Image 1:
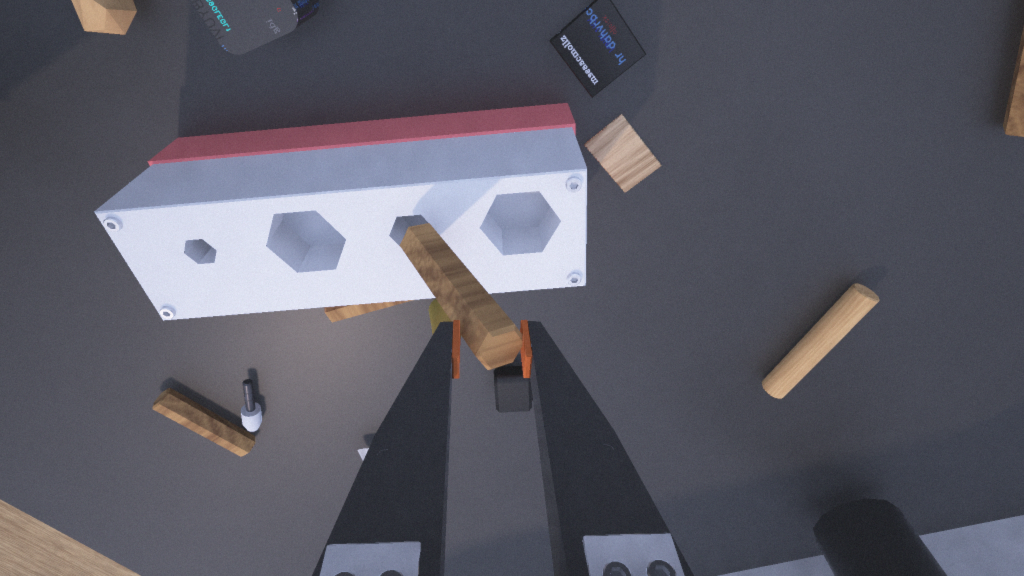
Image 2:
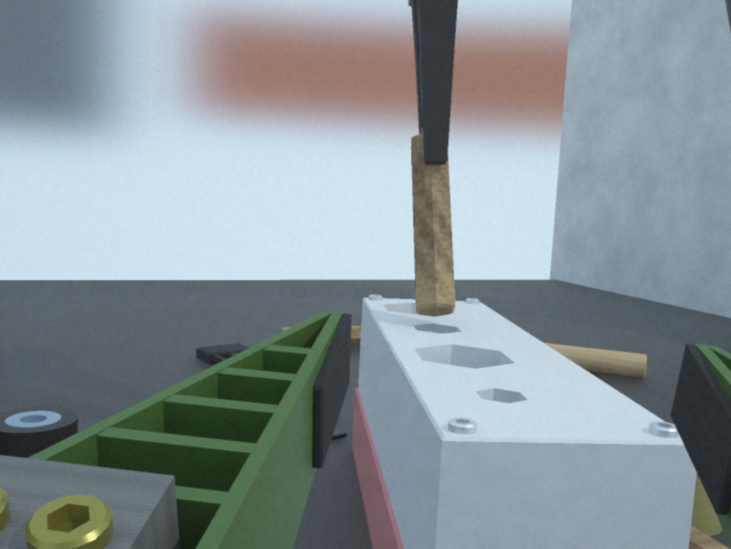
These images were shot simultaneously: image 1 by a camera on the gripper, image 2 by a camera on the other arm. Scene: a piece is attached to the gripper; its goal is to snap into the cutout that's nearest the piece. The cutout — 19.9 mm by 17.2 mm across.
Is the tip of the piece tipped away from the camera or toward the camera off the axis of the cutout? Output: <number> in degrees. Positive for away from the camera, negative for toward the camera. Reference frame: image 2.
-25

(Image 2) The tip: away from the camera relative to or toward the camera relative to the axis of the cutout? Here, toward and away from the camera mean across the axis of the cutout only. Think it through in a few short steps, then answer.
Image 2: tip at x=435, y=311, cutout at x=436, y=328
Image 1: tip at x=419, y=240, cutout at x=412, y=233
Let g be the gap along the axis, d the offset away from image 2's camera, and s the offset to the right in image 2
s ≈ -0.9 mm
In image 2 it looks 6.3 mm out along the axis: 0.98 g + 0.18 d = 6.3
In image 1 it looks 3.0 mm across the axis (right is positive): 0.99 d + 0.17 s = 3.0
Solving: g = 5.8 mm, d = 3.2 mm
=> away

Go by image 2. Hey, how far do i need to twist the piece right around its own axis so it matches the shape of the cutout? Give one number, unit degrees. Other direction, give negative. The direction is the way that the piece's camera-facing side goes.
8

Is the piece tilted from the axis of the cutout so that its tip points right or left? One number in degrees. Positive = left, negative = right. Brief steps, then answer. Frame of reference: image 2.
Tip at x=435, y=311
50 mm back along its center line: x=430, y=193
If it were straight, that would be at x=443, y=180
The difference has a component of 12.4 px left
At about 2.57 px/mm, that's 12.4 / 2.57 = 4.8 mm
Its back end leans asin(4.8 / 50) = 6° that way, so its tip points right
=> -6

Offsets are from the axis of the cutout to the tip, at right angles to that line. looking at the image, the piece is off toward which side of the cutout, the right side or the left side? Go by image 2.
the left side

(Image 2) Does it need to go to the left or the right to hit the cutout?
right
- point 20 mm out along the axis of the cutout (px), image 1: x=406, y=261
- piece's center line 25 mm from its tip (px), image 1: x=441, y=269
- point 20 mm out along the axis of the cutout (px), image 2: x=440, y=276
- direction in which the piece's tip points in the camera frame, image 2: [0.01, 0.95, -0.32]
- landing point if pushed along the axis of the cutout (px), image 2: x=434, y=326
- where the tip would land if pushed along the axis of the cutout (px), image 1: x=420, y=232

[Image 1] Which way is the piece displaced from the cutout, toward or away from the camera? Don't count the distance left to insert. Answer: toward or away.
toward

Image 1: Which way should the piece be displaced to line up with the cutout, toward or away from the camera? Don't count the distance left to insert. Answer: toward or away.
away
